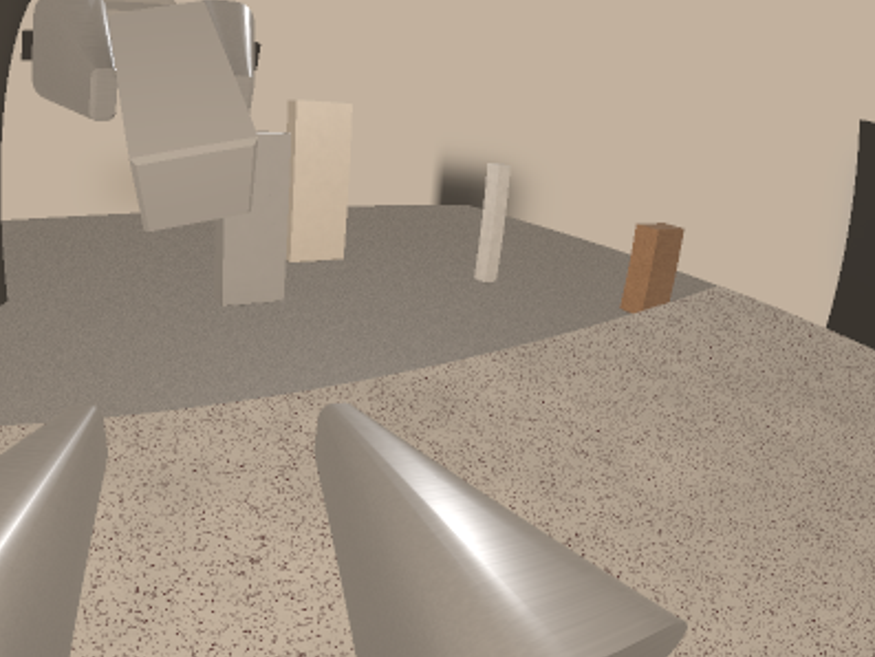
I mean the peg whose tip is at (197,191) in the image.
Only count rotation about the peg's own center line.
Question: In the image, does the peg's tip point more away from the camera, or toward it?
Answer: toward
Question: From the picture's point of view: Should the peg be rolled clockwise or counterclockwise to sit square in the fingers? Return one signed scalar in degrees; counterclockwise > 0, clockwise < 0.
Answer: -13.2
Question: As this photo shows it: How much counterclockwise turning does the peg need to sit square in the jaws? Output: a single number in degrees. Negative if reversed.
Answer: -13.2
